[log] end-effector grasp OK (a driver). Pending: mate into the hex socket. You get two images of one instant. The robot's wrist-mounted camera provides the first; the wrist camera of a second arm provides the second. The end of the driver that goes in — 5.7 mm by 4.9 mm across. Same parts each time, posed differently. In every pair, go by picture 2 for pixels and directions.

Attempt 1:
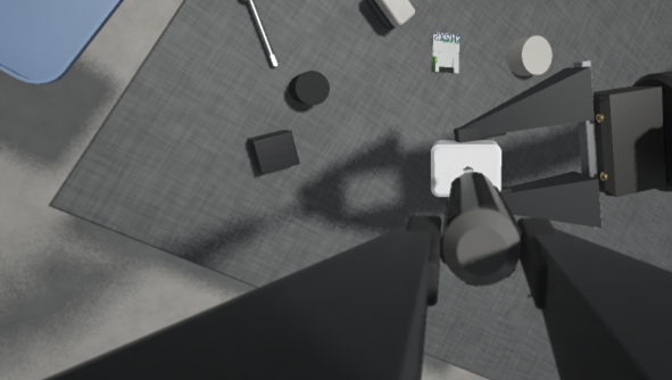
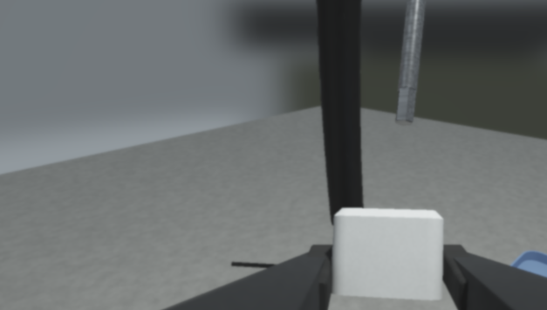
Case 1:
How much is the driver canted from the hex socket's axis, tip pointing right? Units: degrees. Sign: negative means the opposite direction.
-4
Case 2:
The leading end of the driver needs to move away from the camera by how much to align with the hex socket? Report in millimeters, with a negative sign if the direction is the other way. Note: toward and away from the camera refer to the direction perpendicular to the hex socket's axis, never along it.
0.0
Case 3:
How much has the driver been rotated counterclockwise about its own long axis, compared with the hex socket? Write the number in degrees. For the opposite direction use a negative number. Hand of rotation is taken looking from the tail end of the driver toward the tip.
-20
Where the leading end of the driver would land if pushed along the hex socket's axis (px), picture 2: (401, 213)
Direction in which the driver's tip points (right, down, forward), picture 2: [-0.11, 0.99, -0.10]
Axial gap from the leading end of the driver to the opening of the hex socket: 27.0 mm

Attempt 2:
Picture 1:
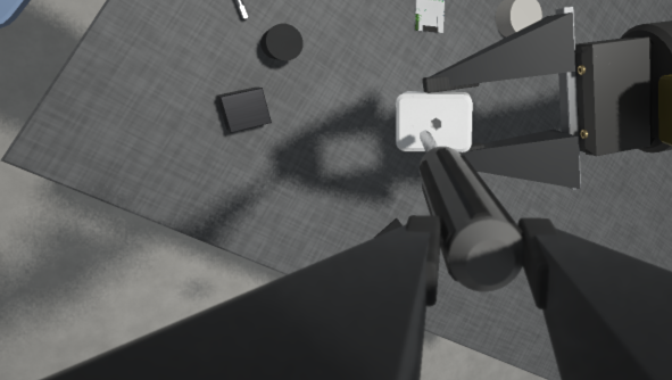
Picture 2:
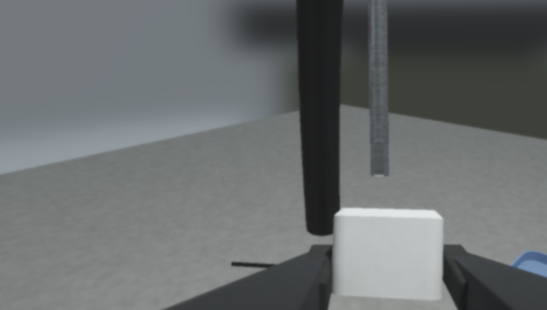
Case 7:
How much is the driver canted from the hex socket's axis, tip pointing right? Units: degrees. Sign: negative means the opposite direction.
3
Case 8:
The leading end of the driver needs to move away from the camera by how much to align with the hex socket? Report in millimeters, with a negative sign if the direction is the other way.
-4.7
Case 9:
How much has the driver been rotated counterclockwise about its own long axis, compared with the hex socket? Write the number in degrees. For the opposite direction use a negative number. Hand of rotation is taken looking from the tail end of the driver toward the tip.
0
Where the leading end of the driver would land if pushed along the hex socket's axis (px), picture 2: (378, 214)
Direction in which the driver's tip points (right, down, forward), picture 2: [0.02, 1.00, 0.05]
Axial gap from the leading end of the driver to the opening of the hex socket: 11.7 mm
